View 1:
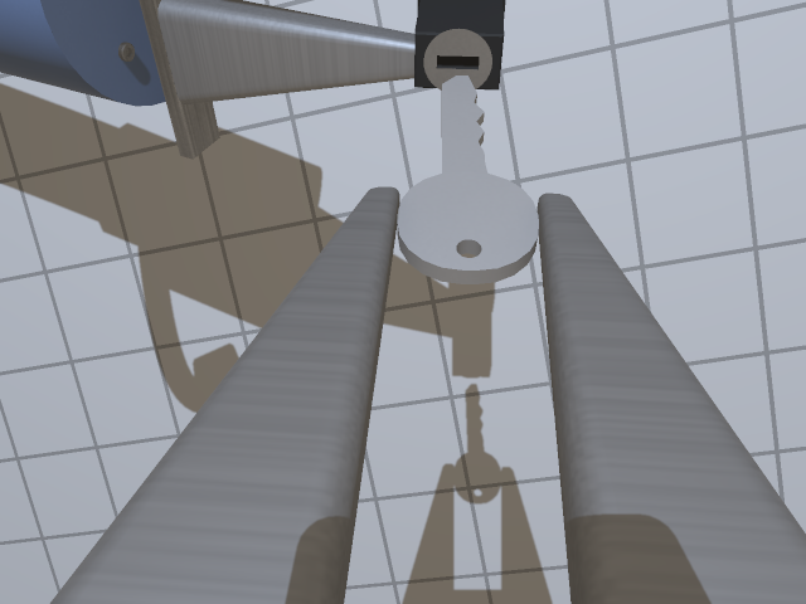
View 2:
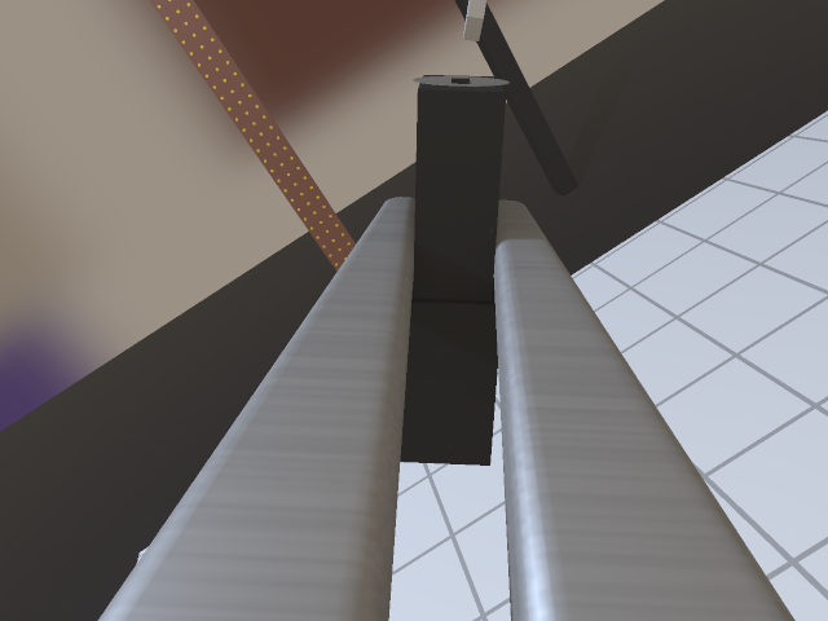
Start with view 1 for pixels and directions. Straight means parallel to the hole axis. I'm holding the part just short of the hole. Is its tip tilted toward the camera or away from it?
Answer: Toward the camera.
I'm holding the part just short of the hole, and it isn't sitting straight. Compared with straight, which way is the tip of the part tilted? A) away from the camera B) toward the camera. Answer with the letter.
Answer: B
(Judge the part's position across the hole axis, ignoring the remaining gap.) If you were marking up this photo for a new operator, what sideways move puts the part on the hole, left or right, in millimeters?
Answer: Left, 1.0 mm
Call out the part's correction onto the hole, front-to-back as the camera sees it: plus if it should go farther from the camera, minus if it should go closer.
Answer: -1.2 mm
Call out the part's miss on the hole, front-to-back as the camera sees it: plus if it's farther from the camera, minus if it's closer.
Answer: +1.2 mm
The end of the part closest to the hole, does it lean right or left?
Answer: It leans left.
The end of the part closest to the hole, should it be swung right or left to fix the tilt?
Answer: It should be swung right.
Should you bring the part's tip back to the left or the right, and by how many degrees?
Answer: The right, 2.7°
